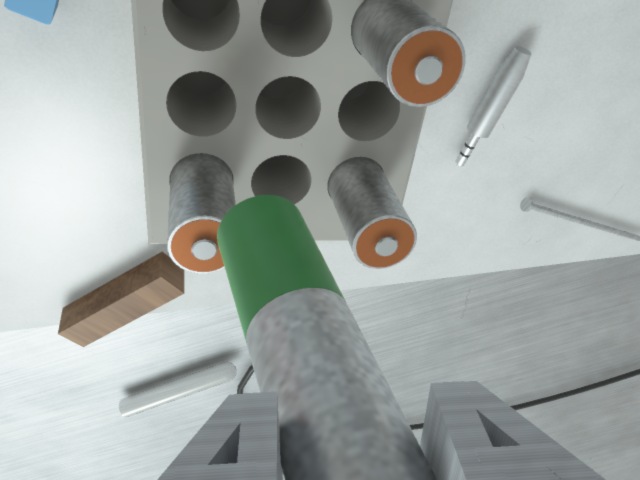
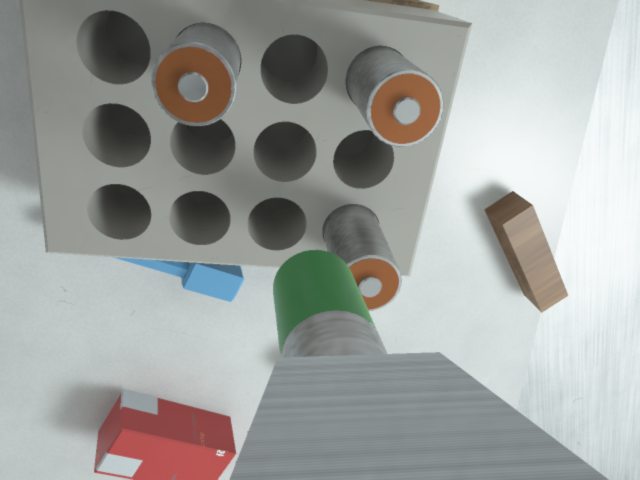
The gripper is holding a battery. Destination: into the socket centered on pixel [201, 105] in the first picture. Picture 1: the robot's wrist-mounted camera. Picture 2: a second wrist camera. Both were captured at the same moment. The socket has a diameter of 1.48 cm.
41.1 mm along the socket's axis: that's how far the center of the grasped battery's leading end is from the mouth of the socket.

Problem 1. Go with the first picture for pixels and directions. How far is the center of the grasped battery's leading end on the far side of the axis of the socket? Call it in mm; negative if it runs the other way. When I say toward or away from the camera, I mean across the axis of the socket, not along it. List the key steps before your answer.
The first picture: tip at [260, 230], socket at [201, 105]
The second picture: tip at [313, 286], socket at [277, 224]
Let g be the gap along the axis, d the offset away from the first picture's camera, and s the offset to the right in the first picture
s ≈ 8.0 mm
In the first picture it looks 19.9 mm out along the axis: 0.38 g + 0.92 d - 0.08 s = 19.9
In the second picture it looks 11.3 mm out along the axis: 0.45 g + 0.03 d - 0.89 s = 11.3
Solving: g = 40.6 mm, d = 5.6 mm
Final answer: 5.6

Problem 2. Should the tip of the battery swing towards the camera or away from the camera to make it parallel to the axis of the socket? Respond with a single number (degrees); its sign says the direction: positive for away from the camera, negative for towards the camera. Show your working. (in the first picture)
Tip at [260, 230]
30 mm back along its center line: [317, 373]
If it were straight, that would be at [286, 375]
The difference has a component of 4.9 px away from the camera
At about 5.43 px/mm, that's 4.9 / 5.43 = 0.9 mm
Its tail end leans asin(0.9 / 30) = 2° that way, so its tip points towards the camera
Final answer: 2

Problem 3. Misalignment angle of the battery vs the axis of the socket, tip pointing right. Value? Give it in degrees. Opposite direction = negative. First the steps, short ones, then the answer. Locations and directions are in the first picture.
Tip at [260, 230]
30 mm back along its center line: [317, 373]
If it were straight, that would be at [286, 375]
The difference has a component of 30.8 px right
At about 8.29 px/mm, that's 30.8 / 8.29 = 3.7 mm
Its tail end leans asin(3.7 / 30) = 7° that way, so its tip points left
Final answer: -7

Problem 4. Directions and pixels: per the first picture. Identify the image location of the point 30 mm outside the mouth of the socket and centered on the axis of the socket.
[205, 173]

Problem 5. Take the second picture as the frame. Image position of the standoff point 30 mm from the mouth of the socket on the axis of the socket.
[281, 291]

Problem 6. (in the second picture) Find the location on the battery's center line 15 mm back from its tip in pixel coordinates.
[324, 329]

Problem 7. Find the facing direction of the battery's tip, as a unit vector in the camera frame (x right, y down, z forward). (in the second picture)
[-0.13, -0.35, 0.93]

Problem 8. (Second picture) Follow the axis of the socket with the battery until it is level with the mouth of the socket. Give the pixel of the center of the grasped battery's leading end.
[298, 194]

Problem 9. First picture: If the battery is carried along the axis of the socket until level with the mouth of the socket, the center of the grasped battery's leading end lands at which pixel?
[241, 124]

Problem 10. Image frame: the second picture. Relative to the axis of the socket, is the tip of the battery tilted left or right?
left

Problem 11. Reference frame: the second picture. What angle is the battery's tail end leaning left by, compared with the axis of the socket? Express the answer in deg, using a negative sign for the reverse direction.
-2
